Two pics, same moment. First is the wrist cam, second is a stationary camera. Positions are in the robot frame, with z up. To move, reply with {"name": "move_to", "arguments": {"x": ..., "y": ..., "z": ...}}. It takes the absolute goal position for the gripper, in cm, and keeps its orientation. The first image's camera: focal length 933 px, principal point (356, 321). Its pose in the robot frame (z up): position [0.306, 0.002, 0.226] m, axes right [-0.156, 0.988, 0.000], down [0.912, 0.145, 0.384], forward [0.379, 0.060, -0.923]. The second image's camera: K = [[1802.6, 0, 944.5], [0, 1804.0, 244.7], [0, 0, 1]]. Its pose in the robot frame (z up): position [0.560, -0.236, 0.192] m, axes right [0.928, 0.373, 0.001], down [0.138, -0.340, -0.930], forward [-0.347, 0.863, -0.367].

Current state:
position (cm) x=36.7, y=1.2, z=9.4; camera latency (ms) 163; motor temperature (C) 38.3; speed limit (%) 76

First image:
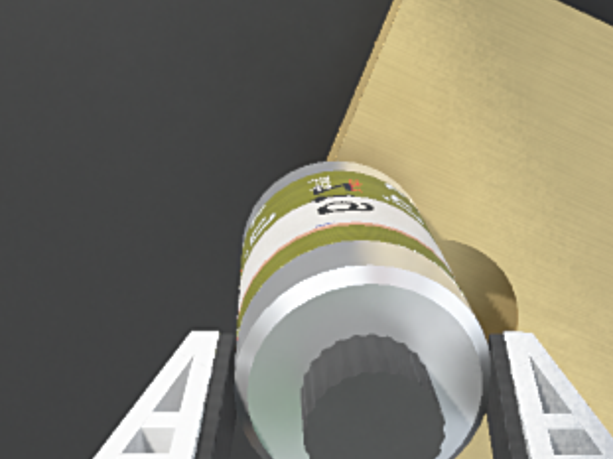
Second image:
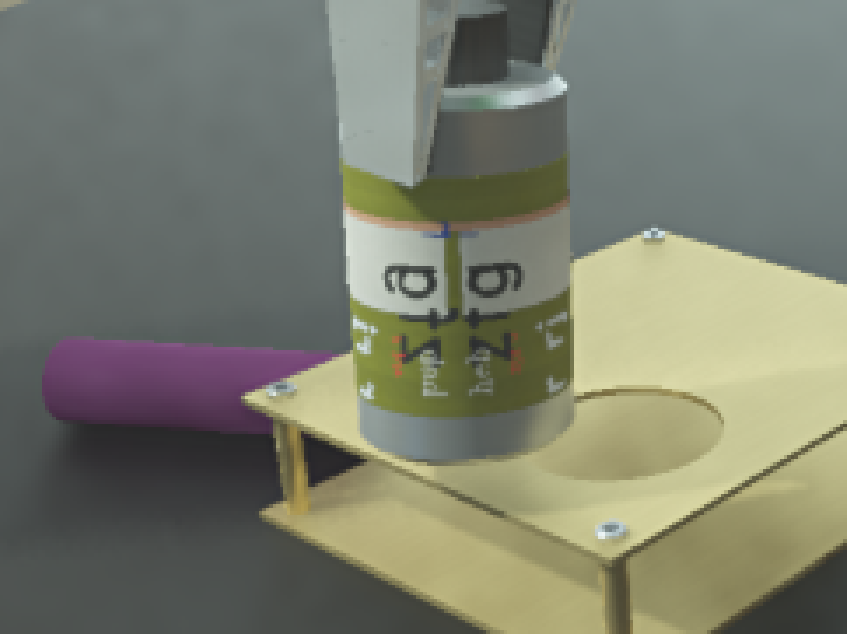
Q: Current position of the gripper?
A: x=36.7, y=1.2, z=9.4

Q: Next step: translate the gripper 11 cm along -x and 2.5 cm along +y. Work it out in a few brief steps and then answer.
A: Now at x=36.7, y=1.2, z=9.4
Move by x=-11.0, y=2.5, z=0.0
x: 36.7 - 11.0 = 25.7
y: 1.2 + 2.5 = 3.7
z: 9.4 + 0.0 = 9.4
Answer: {"name": "move_to", "arguments": {"x": 25.7, "y": 3.7, "z": 9.4}}

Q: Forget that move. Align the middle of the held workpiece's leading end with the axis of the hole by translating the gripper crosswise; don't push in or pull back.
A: {"name": "move_to", "arguments": {"x": 38.4, "y": 3.7, "z": 9.4}}
